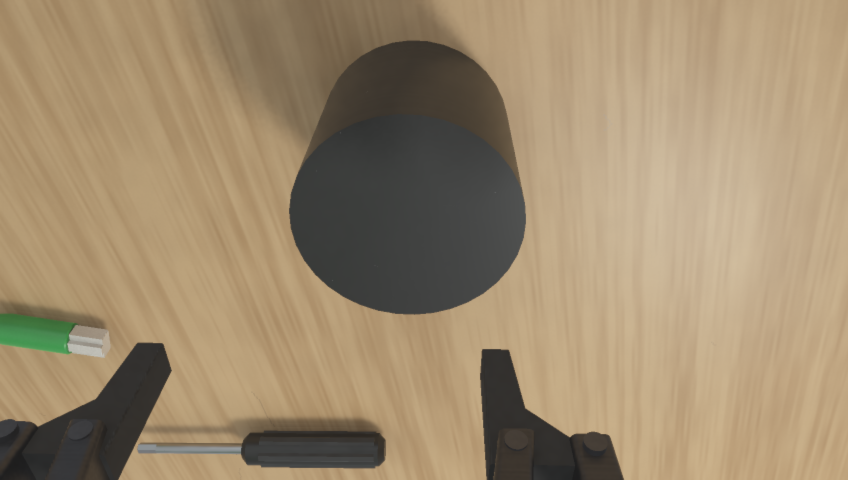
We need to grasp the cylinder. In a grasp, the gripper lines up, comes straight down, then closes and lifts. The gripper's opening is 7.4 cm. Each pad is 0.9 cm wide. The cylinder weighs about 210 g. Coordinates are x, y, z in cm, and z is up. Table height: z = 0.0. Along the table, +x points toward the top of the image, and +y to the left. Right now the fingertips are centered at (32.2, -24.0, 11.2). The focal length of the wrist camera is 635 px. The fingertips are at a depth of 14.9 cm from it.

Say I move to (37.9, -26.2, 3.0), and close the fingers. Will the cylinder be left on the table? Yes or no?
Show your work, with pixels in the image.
Open fingertips: (300, 17) and (553, 19)
Their height above the table: 3.0 cm
Way in: clear.
Between the pads: nothing. They close 1.1 cm to the side of it.
Answer: Yes

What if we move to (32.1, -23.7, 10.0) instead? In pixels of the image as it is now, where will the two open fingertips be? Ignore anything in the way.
(172, 324) and (465, 329)

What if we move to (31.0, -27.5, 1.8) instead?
(360, 200) and (562, 202)
